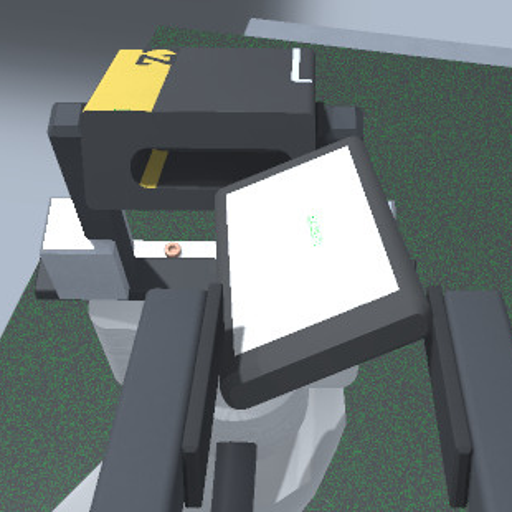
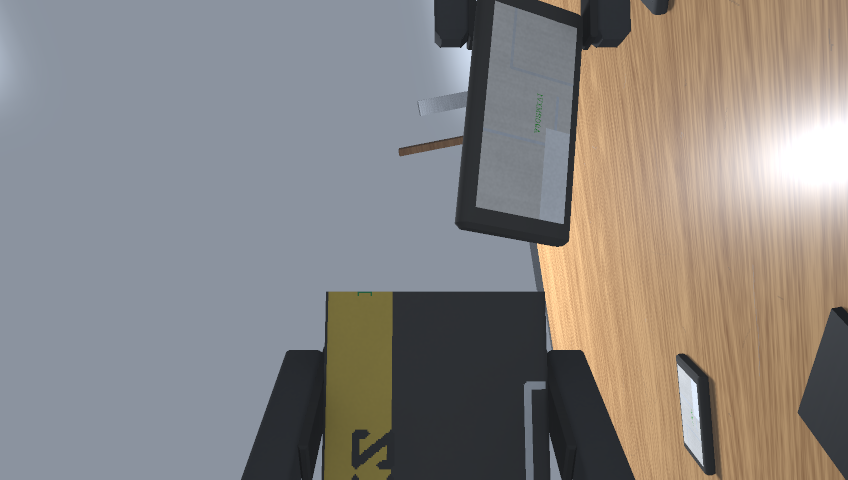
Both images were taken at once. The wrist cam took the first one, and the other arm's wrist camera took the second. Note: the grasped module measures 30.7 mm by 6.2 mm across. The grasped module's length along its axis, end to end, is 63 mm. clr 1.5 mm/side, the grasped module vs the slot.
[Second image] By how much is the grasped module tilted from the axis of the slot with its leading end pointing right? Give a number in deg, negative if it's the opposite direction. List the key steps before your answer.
Leading end at (512, 237)
50 mm back along its center line: (528, 47)
If it were straight, that would be at (508, 45)
The difference has a component of 20.3 px right
At about 3.92 px/mm, that's 20.3 / 3.92 = 5.2 mm
Its back end leans asin(5.2 / 50) = 6° that way, so its leading end points left
=> -6
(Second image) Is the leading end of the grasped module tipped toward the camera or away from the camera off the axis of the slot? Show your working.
Leading end at (512, 237)
50 mm back along its center line: (528, 47)
If it were straight, that would be at (508, 45)
The difference has a component of 2.5 px away from the camera
At about 1.79 px/mm, that's 2.5 / 1.79 = 1.4 mm
Its back end leans asin(1.4 / 50) = 2° that way, so its leading end points toward the camera
=> toward
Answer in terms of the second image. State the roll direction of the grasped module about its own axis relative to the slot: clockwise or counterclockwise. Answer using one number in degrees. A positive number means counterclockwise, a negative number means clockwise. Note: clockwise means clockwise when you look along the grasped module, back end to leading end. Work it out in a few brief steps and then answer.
Across its leading end, its midline runs from (460, 228) to (561, 246)
Matched to the slot, that would run from (455, 231) to (570, 243)
So it's rolled about 22° counterclockwise
=> 22
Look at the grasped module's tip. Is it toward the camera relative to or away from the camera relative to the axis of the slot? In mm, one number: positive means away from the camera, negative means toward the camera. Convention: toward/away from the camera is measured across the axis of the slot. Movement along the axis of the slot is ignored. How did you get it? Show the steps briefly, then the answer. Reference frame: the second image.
The second image: leading end at (512, 237), slot at (446, 293)
The first image: leading end at (290, 173), slot at (212, 168)
Let g be the gap along the axis, d the offset away from the second image's camera, and s the offset to the right in the second image
s ≈ 16.0 mm
In the second image it looks 13.7 mm out along the axis: 1.0 g - 0.05 d = 13.7
In the first image it looks -2.4 mm out along the axis: 0.43 g - 0.9 d - 0.12 s = -2.4
Solving: g = 14.1 mm, d = 7.3 mm
=> 7.3
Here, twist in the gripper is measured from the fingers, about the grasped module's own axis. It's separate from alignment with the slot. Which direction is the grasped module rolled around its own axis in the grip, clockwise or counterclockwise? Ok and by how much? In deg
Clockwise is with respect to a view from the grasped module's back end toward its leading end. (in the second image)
22° counterclockwise
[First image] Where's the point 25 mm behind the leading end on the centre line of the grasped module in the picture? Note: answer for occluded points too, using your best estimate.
(302, 232)
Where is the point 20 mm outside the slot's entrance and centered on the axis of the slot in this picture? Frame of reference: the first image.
(201, 212)
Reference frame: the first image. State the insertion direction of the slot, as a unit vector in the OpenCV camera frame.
[-0.02, -0.36, 0.93]
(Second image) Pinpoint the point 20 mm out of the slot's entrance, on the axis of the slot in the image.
(445, 209)
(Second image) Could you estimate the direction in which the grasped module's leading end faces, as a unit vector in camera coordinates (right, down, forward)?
[-0.11, 0.98, -0.17]
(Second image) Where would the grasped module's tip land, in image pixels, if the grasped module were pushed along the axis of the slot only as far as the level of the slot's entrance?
(514, 295)
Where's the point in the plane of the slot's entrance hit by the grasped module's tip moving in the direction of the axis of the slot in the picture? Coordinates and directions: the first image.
(292, 145)
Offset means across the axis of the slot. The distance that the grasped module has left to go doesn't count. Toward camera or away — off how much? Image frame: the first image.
7.9 mm toward the camera.
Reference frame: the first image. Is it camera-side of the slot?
Yes.
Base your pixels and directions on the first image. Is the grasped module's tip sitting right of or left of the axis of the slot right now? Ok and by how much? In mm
15.6 mm right
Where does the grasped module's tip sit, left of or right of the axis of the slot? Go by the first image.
right
